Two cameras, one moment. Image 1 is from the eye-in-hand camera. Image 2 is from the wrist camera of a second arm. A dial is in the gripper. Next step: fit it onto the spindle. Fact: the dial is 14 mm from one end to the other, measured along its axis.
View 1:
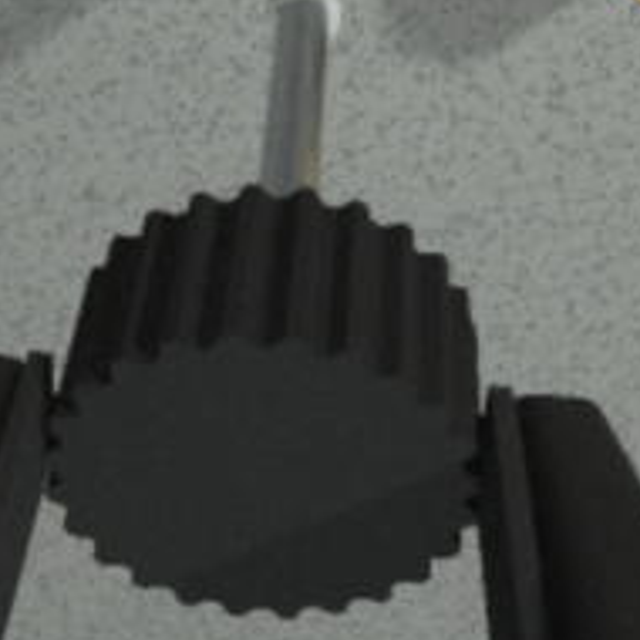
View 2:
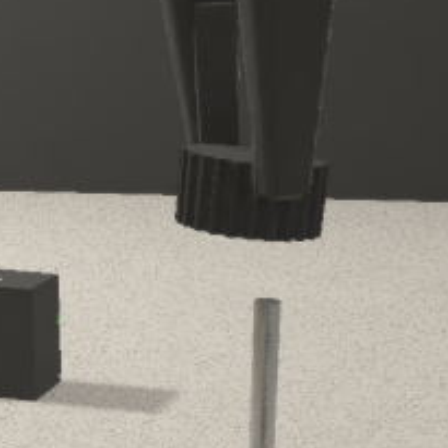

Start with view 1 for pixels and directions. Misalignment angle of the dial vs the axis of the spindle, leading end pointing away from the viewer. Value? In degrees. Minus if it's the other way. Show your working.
If it were straight, the dial would be seen about 42° from end-on
It's seen about 46° from end-on
Its rear end leans 46 - 42 = 4° away from the viewer, so its leading end points toward the viewer
So: -4

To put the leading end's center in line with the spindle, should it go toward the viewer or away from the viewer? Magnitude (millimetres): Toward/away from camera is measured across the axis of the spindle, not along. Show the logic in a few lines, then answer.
View 1: leading end at (278,336), spindle at (282,255)
View 2: leading end at (248,226), spindle at (267,301)
Let g be the gap along the axis, d the offset away from view 1's camera, and s the offset to the right in view 1
s ≈ 0.2 mm
In view 1 it looks 6.0 mm out along the axis: 0.63 g + 0.78 d = 6.0
In view 2 it looks 14.8 mm out along the axis: 0.97 g + 0.09 d + 0.22 s = 14.8
Solving: g = 15.7 mm, d = -5.0 mm
So: 5.0 mm away
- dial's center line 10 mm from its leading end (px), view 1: (267,440)
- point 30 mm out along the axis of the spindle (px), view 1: (258,530)
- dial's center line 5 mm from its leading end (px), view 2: (250,202)
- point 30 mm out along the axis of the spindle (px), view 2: (273,154)
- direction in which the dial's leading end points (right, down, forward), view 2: [-0.11, 0.94, 0.32]
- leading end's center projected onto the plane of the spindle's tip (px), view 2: (245,301)
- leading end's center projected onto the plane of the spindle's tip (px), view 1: (289,211)
